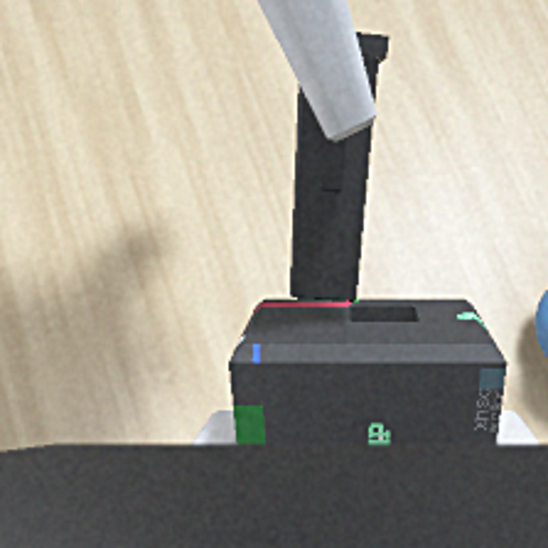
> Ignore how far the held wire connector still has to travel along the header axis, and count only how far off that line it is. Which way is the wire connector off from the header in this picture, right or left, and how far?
Left, 8 mm
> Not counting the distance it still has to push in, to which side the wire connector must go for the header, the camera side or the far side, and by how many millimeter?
To the far side, 2 mm.
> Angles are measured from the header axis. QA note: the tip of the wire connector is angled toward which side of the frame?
Left
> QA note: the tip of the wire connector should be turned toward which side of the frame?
Right
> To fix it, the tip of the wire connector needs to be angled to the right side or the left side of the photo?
It needs to be angled to the right side.
